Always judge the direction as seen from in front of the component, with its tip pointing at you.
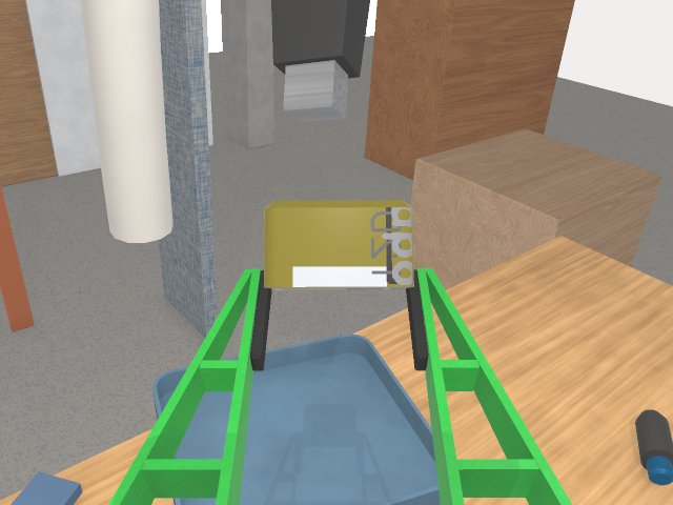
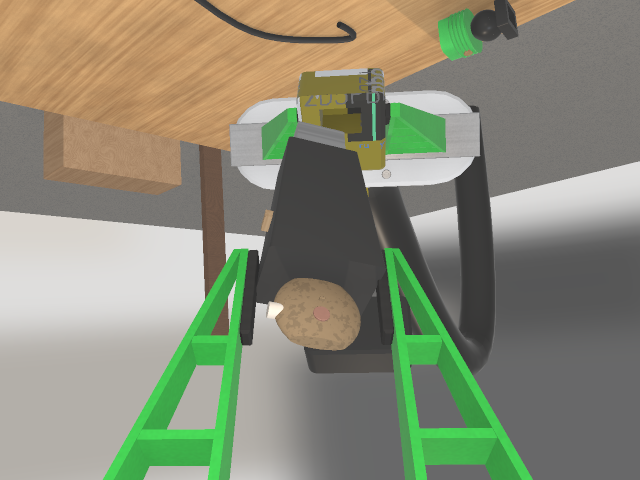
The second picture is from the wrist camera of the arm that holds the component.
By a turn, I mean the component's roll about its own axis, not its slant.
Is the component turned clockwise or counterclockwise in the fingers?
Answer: Counterclockwise
